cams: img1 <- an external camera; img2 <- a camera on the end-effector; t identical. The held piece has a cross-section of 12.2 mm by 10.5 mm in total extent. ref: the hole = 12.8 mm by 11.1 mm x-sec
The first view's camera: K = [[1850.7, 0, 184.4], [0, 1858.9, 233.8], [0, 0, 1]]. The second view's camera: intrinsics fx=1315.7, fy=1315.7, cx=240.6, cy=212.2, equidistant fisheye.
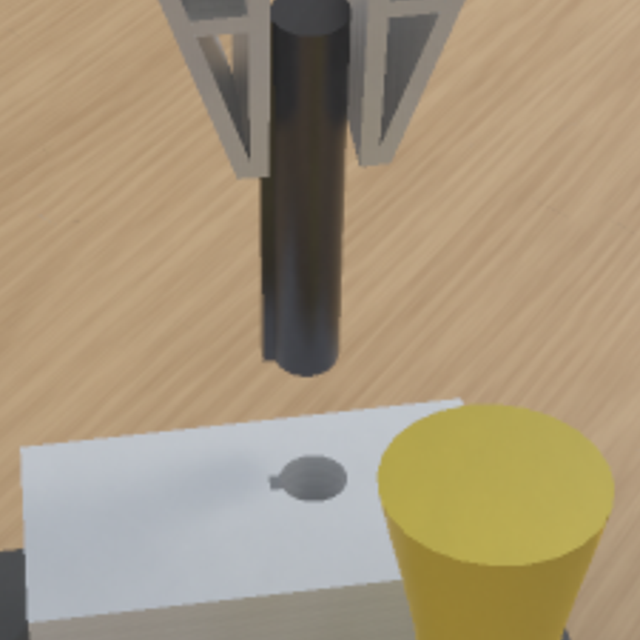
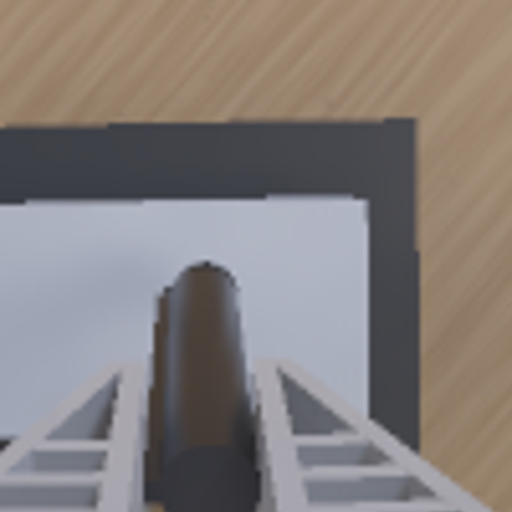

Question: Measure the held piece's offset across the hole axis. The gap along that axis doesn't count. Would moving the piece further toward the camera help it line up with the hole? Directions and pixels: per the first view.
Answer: Yes
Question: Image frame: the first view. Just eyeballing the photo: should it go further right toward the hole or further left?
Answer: It should go further right.
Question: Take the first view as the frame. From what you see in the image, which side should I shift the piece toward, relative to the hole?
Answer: The right
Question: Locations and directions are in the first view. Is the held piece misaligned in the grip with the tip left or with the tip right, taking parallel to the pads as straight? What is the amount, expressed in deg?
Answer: 0 deg
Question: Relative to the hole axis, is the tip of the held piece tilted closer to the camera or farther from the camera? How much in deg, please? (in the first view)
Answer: farther, 11 deg
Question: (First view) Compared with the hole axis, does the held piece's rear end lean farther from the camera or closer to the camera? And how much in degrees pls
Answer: closer, 11 deg
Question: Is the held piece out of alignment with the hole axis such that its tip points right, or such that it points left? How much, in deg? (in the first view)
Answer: left, 1 deg
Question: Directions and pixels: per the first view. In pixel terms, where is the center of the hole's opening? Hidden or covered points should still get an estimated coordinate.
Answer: (313, 478)
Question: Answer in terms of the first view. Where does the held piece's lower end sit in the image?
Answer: (305, 350)
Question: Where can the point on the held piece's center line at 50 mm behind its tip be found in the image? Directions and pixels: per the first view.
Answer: (309, 114)
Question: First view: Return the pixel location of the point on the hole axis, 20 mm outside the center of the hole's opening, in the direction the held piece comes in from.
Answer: (311, 383)
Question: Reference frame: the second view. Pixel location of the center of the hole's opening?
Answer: (205, 294)
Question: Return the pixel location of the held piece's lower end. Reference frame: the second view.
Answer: (203, 300)
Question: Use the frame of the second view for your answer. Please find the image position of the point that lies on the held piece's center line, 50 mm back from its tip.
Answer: (207, 424)
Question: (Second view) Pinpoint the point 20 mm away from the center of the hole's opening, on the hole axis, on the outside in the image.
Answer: (206, 306)
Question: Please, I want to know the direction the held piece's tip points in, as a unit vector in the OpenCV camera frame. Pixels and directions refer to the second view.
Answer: [-0.04, -0.22, 0.97]
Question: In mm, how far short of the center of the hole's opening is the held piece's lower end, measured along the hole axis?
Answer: 25.7 mm
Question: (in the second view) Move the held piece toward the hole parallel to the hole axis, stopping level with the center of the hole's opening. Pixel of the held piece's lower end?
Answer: (202, 286)
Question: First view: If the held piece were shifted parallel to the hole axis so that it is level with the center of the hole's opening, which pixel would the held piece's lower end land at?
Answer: (308, 473)
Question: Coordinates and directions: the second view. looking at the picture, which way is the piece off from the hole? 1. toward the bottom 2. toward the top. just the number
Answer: 2
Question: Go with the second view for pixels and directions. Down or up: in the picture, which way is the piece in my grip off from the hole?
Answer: up
